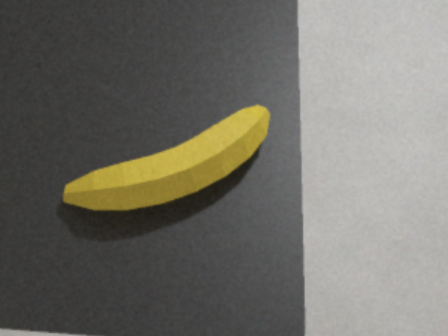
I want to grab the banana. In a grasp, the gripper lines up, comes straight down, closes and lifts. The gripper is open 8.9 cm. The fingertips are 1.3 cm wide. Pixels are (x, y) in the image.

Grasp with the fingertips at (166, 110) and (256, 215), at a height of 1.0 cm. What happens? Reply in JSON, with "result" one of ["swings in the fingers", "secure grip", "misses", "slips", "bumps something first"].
{"result": "secure grip"}
